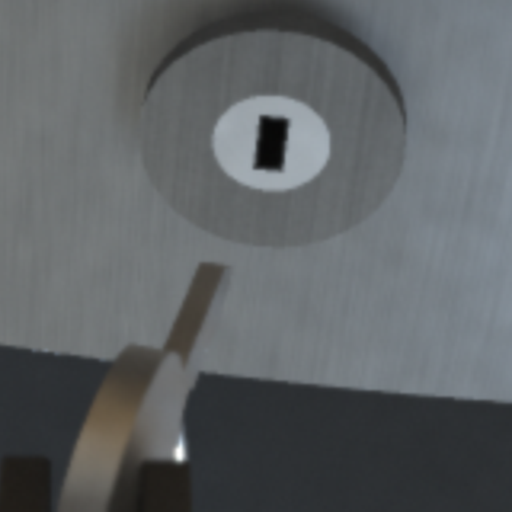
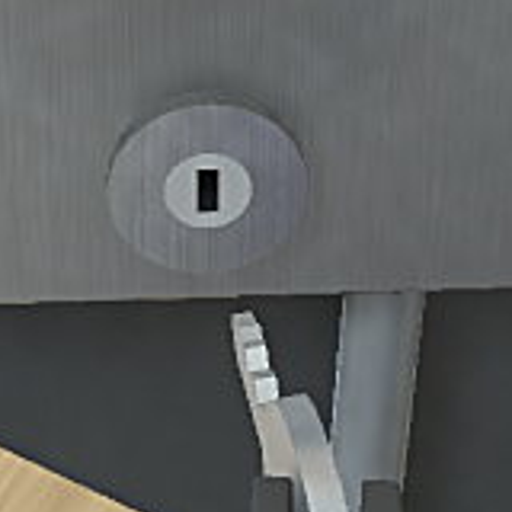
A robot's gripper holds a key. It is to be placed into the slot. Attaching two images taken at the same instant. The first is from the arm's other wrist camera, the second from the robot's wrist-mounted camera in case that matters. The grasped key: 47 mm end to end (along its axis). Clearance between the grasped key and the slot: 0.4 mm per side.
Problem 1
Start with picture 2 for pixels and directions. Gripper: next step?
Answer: Swing the key's rear end 8° left, pivoting on its tip. Move the key 3 mm left and 2 mm closer to the camera. Then slide it straight in.

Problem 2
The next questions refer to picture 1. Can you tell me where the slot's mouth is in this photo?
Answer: (271, 143)

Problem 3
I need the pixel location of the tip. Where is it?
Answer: (218, 271)

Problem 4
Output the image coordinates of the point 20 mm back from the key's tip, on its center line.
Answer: (160, 411)

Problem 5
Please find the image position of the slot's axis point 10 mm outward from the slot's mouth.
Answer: (264, 200)

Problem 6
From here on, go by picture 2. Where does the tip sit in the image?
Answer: (241, 319)

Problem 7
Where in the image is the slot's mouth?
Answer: (207, 191)

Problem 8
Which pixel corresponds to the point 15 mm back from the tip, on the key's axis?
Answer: (268, 411)

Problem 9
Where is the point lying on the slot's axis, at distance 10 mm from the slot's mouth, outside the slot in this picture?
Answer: (210, 236)

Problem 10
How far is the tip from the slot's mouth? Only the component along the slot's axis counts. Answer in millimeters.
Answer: 24 mm

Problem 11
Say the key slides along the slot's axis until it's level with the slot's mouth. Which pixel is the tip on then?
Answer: (231, 200)

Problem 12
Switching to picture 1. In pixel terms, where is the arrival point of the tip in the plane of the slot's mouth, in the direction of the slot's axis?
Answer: (241, 127)
